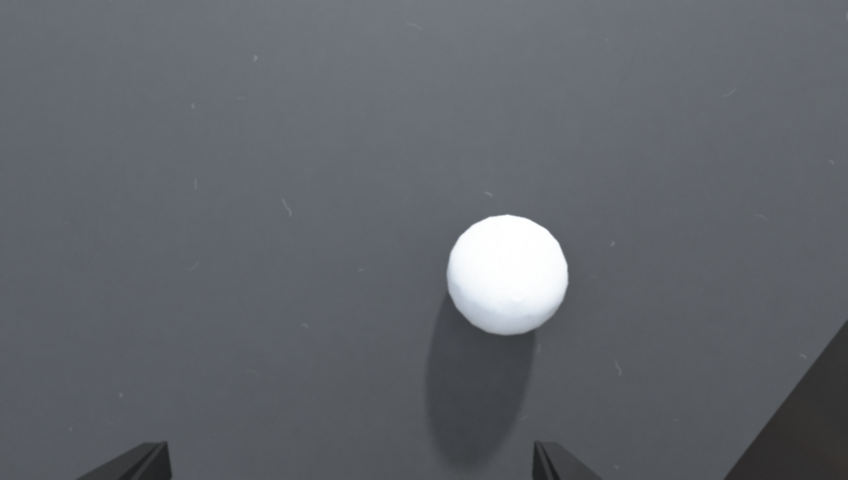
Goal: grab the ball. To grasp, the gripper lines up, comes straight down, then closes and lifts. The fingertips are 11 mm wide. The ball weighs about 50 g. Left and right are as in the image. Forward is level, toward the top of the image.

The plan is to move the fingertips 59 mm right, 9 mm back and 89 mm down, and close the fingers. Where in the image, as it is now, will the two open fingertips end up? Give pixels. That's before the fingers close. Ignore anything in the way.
(402, 341) and (613, 341)

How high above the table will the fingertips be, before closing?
34 mm

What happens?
It slips out as the fingers close.

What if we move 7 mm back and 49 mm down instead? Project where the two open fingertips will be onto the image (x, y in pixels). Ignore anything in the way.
(240, 384) and (501, 384)

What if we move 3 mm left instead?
(160, 458) and (522, 458)

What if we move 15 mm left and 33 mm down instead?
(176, 391) and (465, 391)

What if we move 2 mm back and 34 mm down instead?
(223, 393) and (509, 393)

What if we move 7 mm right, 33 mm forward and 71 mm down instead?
(270, 264) and (513, 265)
